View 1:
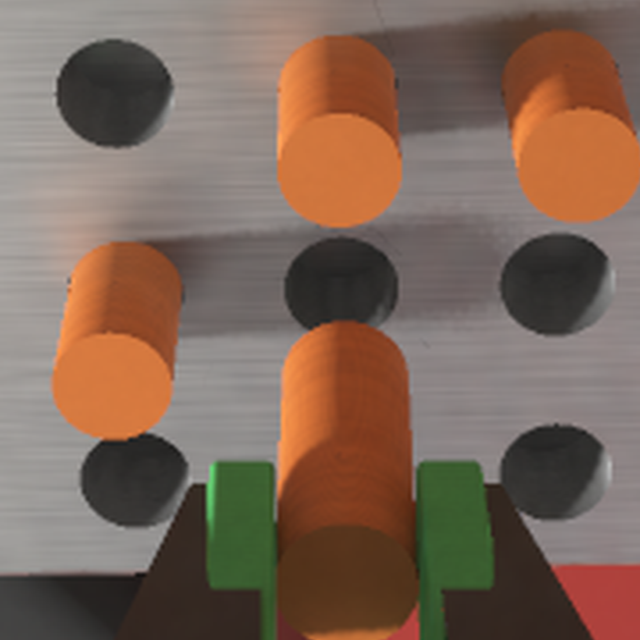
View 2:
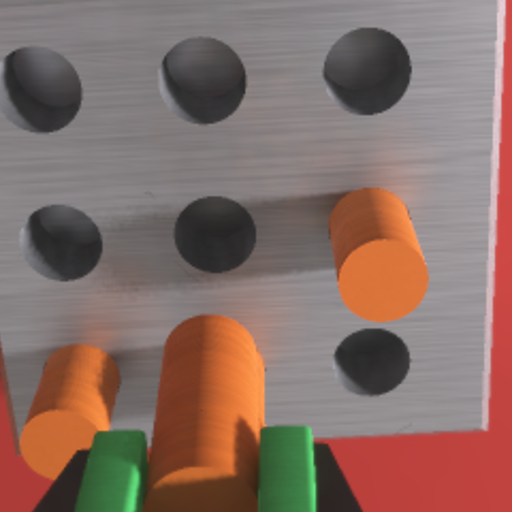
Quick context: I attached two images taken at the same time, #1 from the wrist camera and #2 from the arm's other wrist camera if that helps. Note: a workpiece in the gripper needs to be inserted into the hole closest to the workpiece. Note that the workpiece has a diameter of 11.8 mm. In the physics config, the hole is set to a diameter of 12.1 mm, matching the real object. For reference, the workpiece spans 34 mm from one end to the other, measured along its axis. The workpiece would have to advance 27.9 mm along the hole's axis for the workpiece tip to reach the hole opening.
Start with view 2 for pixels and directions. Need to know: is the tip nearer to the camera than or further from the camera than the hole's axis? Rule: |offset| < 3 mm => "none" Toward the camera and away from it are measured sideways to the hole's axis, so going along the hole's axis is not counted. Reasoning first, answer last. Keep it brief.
View 2: tip at (210, 356), hole at (215, 235)
View 1: tip at (345, 377), hole at (341, 289)
Let g be the gap along the axis, d the offset away from view 2's camera, and s the offset to the right in view 2
s ≈ 0.6 mm
In view 2 it looks 15.2 mm out along the axis: 0.37 g + 0.93 d = 15.2
In view 1 it looks 8.2 mm out along the axis: 0.46 g - 0.88 d - 0.14 s = 8.2
Solving: g = 28.0 mm, d = 5.2 mm
Answer: Further
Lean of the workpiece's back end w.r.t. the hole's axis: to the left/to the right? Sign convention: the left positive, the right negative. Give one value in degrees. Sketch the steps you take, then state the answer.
Tip at (210, 356)
30 mm back along its center line: (202, 494)
If it were straight, that would be at (199, 494)
The difference has a component of 3.5 px to the right
At about 9.84 px/mm, that's 3.5 / 9.84 = 0.4 mm
Its back end leans asin(0.4 / 30) = 1° that way, so its tip points to the left
Answer: -1
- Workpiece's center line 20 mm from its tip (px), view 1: (346, 493)
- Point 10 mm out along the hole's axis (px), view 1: (342, 335)
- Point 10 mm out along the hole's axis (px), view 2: (212, 262)
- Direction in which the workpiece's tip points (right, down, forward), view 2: [-0.03, -0.46, 0.89]
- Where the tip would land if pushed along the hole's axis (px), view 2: (216, 268)
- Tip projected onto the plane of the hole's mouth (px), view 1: (341, 243)
